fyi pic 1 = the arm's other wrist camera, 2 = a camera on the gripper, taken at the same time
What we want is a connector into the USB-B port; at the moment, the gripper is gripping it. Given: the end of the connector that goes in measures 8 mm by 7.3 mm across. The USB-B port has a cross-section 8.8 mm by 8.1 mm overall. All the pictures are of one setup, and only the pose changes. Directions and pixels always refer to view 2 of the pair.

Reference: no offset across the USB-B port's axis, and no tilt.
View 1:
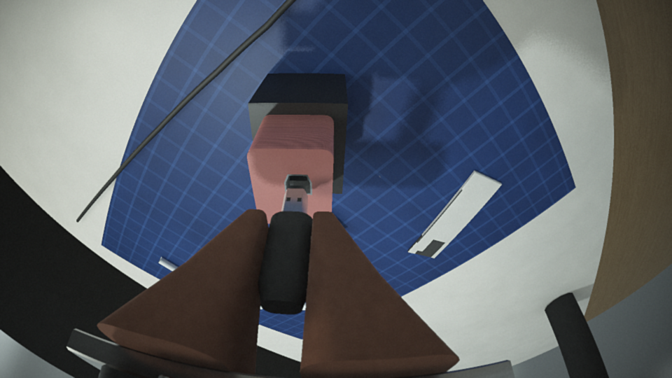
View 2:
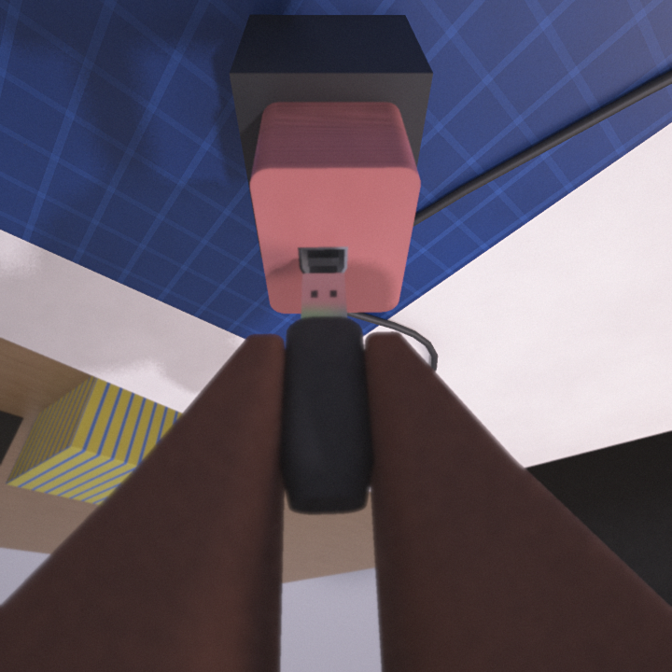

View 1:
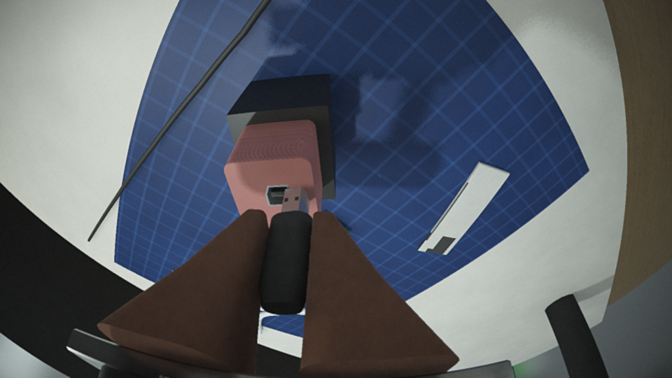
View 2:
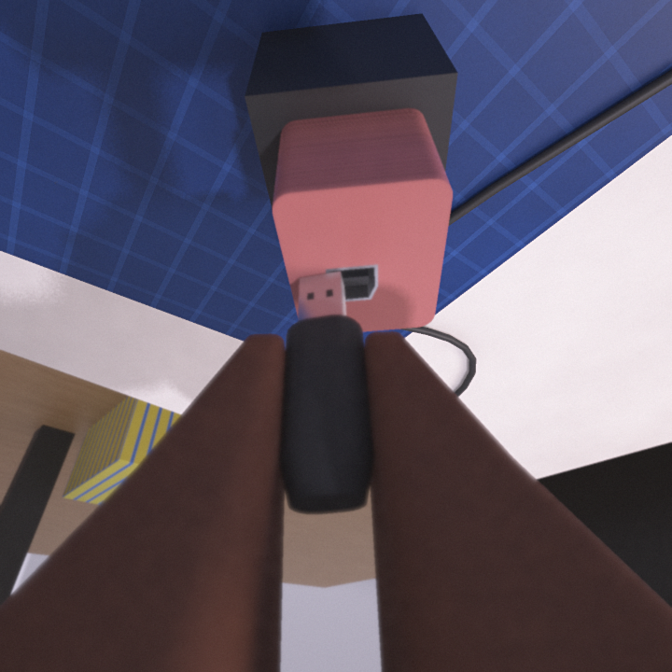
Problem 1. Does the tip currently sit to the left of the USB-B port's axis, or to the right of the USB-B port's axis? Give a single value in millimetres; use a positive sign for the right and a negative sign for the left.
-5.8

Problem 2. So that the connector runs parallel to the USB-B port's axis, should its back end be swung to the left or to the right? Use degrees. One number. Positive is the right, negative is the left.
0.0

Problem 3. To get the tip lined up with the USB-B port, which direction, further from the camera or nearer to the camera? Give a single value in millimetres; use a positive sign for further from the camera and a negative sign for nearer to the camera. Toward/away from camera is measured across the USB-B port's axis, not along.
-0.2
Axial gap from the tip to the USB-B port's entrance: 0.2 mm

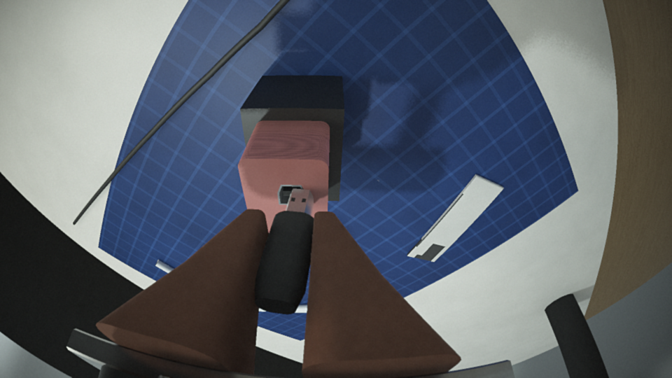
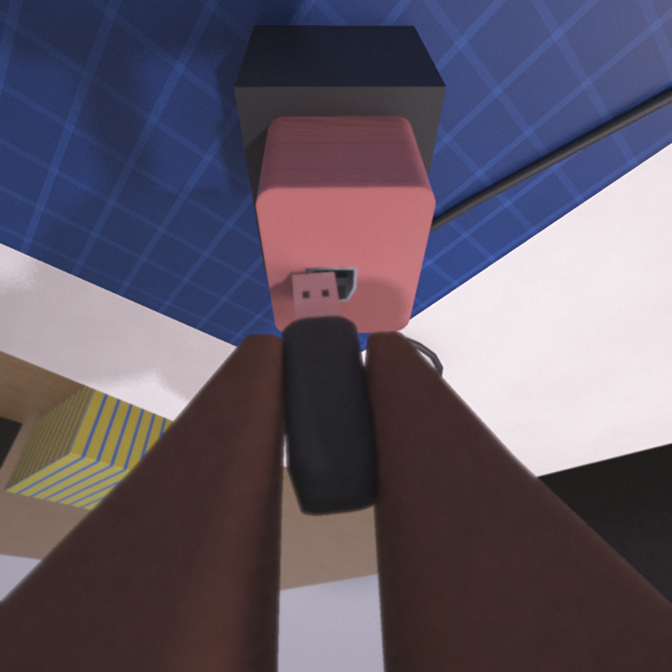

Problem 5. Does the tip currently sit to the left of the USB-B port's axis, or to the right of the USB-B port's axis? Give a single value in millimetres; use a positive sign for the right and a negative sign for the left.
-3.5

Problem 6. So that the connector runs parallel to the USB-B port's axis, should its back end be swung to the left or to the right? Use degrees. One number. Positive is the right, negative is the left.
-4.8

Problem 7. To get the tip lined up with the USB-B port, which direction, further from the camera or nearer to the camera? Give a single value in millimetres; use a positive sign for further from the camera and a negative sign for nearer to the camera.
0.2
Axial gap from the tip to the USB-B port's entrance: 0.5 mm

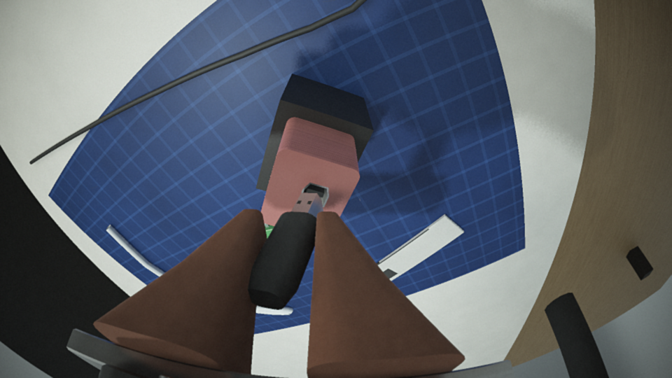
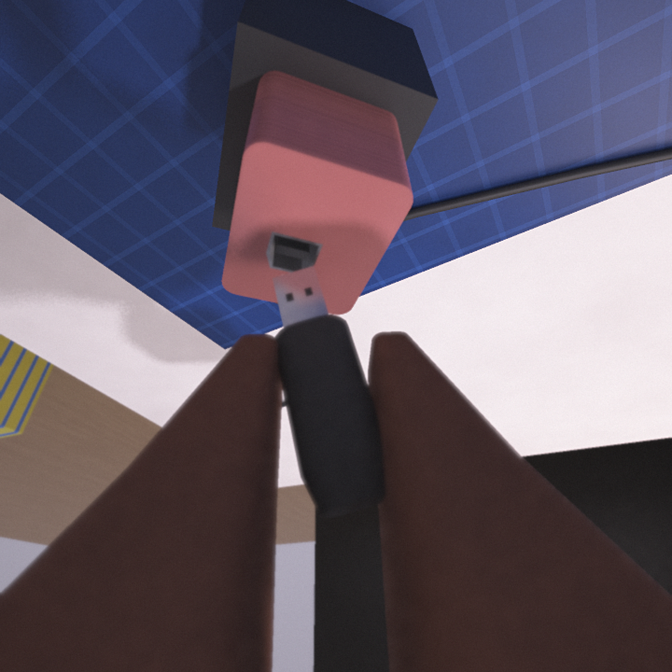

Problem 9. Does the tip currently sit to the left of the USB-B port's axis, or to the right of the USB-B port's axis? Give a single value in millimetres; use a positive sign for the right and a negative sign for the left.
1.3

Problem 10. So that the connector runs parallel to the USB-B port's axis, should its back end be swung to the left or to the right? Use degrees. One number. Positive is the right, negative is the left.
-13.7

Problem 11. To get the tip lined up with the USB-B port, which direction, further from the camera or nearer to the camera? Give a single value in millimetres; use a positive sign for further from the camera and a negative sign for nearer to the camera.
-1.6
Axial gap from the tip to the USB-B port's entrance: 5.9 mm

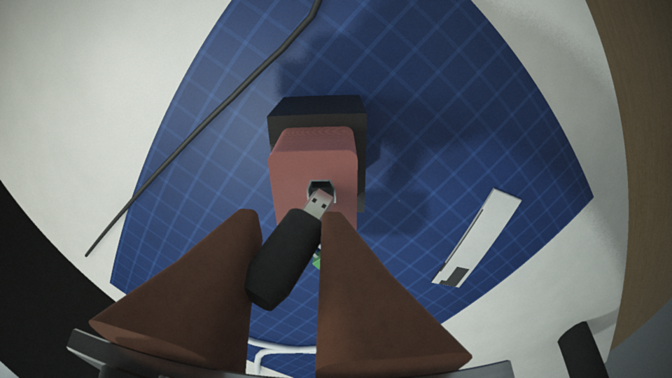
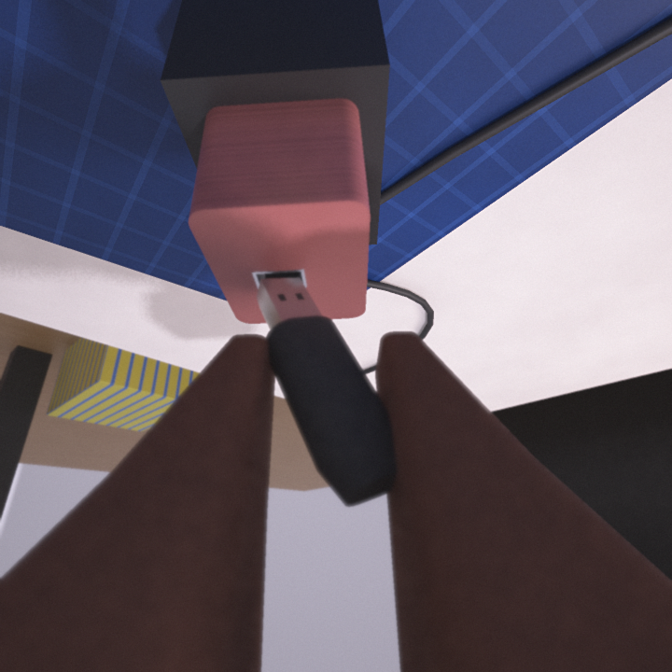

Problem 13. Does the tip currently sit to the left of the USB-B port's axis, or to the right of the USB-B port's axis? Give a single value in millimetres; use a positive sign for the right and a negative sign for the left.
-1.0

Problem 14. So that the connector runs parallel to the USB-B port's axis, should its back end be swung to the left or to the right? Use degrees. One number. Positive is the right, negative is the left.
-20.8

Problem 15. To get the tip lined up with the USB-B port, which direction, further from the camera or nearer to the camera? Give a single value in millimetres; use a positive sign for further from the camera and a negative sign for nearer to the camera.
1.2
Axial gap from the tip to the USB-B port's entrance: 2.7 mm

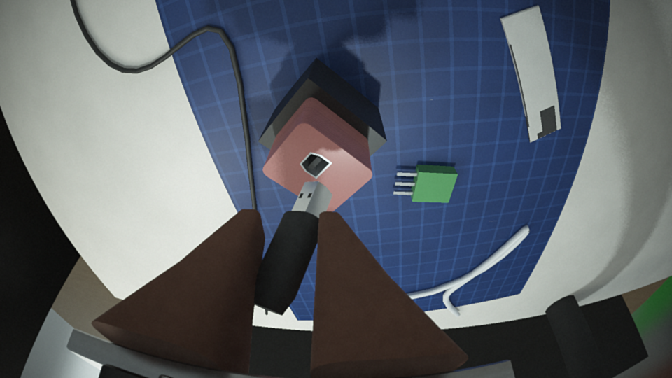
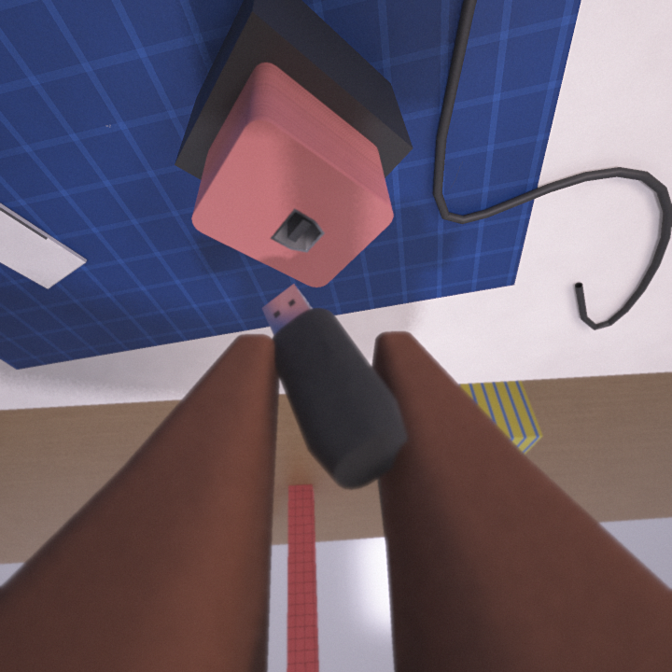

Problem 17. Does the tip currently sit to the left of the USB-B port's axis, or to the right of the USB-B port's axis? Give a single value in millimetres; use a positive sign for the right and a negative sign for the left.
-2.4

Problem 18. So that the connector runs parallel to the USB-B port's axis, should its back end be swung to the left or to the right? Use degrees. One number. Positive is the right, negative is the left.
-15.1

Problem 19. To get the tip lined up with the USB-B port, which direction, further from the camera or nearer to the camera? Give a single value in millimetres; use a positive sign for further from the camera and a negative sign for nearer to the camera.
-3.8
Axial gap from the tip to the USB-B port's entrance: 18.9 mm
